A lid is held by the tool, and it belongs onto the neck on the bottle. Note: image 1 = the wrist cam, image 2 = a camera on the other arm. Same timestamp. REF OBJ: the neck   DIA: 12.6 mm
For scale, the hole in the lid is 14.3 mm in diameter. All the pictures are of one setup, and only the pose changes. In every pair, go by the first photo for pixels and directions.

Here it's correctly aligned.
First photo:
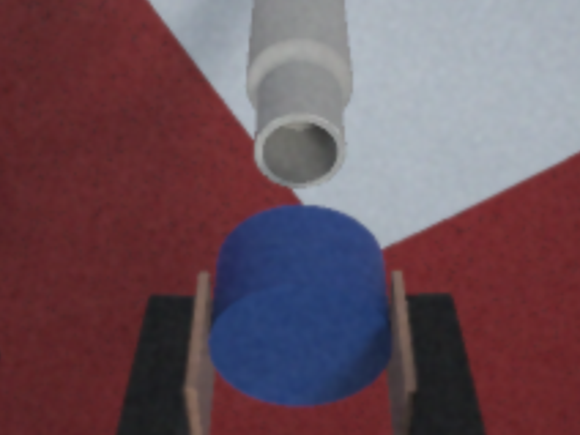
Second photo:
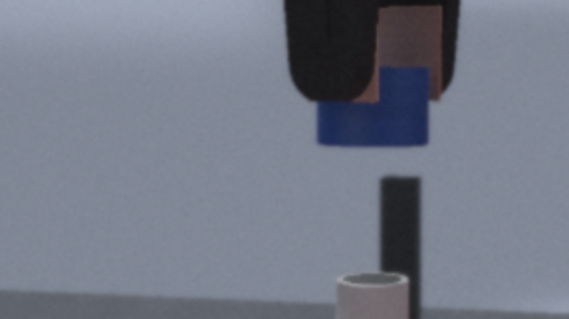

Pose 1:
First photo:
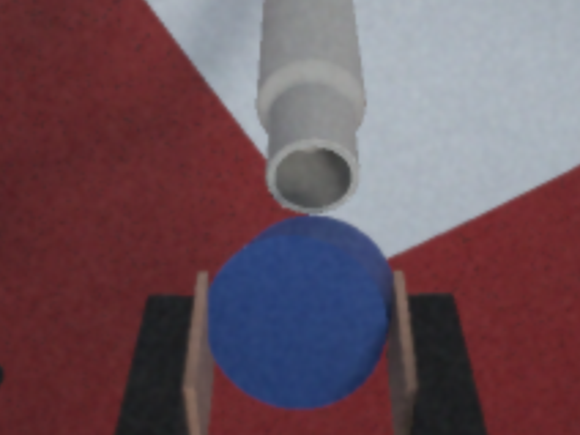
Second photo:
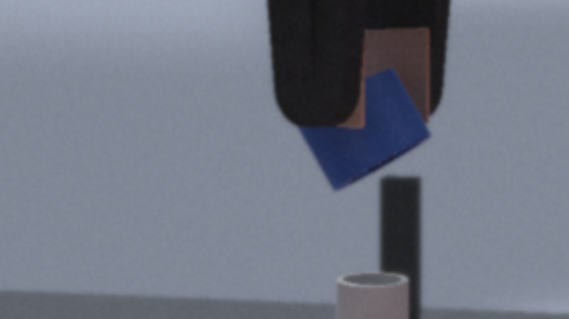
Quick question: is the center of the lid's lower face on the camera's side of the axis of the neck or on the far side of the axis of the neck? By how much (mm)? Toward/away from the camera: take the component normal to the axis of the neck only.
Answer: 2.2 mm to the far side
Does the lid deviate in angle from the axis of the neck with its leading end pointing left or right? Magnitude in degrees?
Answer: 9.1° right
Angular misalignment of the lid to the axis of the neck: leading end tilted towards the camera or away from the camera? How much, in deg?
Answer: 29.7° away
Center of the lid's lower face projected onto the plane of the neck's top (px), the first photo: (311, 191)

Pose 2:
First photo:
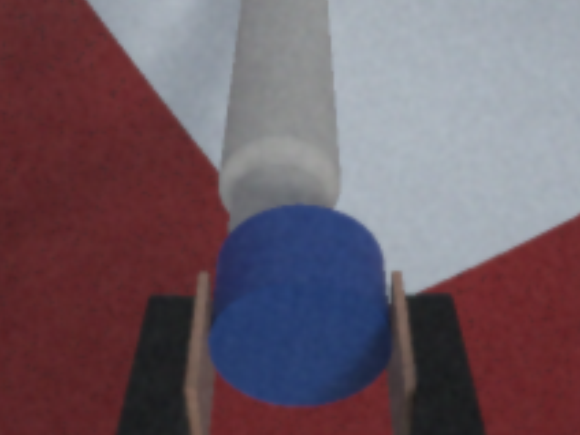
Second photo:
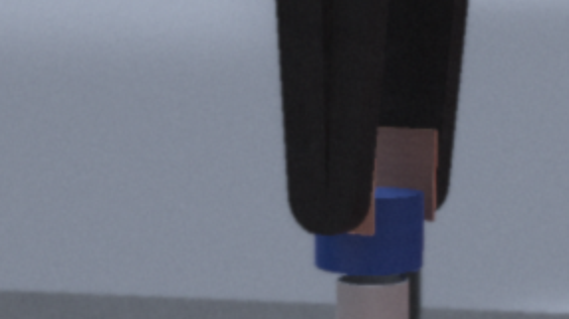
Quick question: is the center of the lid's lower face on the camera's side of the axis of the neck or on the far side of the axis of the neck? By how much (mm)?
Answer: 2.6 mm to the camera's side
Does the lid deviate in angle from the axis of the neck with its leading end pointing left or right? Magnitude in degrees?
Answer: 0.1° right
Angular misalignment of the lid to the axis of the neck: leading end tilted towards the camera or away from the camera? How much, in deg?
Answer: 0.2° towards
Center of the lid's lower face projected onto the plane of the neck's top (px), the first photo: (300, 259)

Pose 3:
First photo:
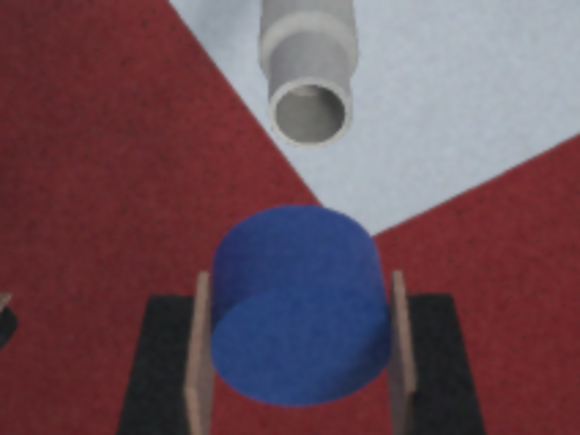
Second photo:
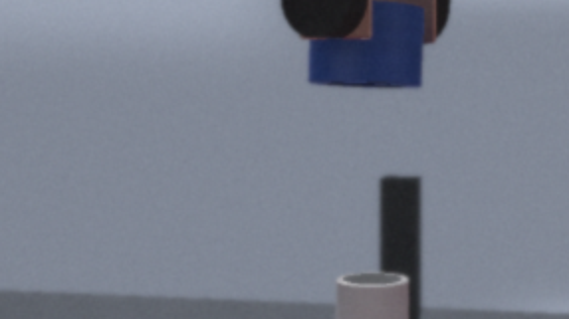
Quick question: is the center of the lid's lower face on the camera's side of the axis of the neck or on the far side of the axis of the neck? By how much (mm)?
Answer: 0.4 mm to the camera's side
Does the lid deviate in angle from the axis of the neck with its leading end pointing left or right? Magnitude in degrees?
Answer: 3.1° left
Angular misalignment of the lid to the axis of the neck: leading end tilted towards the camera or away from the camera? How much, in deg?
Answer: 0.2° towards
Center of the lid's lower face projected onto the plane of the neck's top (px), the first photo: (296, 113)

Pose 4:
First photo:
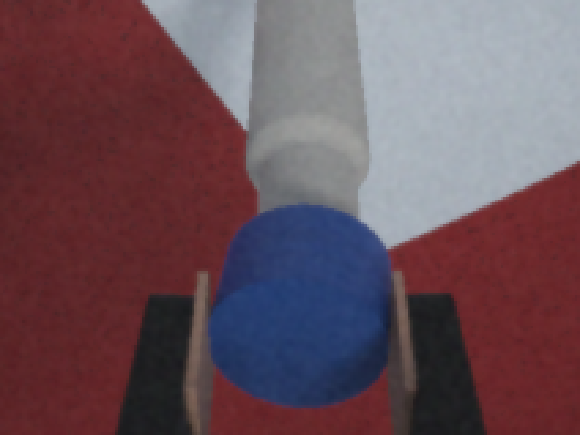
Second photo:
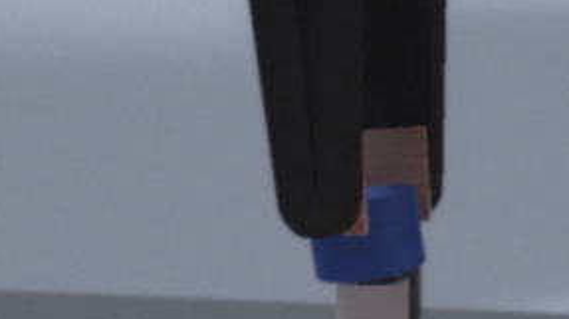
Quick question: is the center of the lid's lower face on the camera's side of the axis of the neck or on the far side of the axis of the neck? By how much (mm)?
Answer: 0.2 mm to the camera's side
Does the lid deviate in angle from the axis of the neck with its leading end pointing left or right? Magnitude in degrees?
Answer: 5.7° right
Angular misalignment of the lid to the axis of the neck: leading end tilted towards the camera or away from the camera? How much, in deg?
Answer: 7.4° away
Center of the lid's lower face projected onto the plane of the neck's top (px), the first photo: (308, 259)

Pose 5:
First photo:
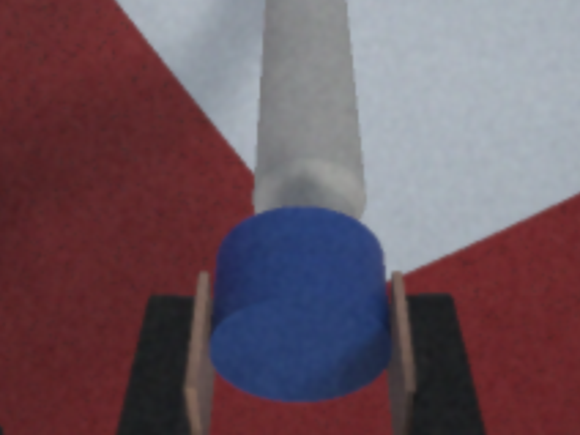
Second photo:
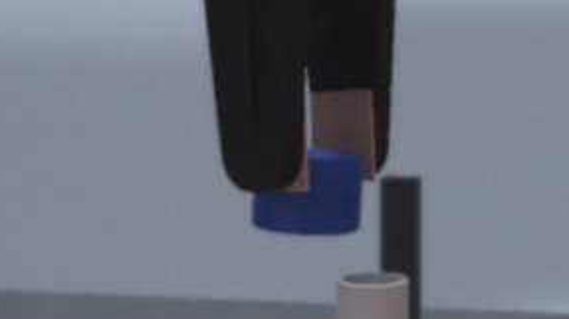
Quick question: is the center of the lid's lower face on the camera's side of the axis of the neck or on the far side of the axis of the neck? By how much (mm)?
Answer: 13.2 mm to the camera's side
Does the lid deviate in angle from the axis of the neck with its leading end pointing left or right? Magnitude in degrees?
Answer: 0.1° right
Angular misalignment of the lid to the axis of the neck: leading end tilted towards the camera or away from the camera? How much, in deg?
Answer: 3.9° towards
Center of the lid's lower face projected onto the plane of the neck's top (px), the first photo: (300, 215)
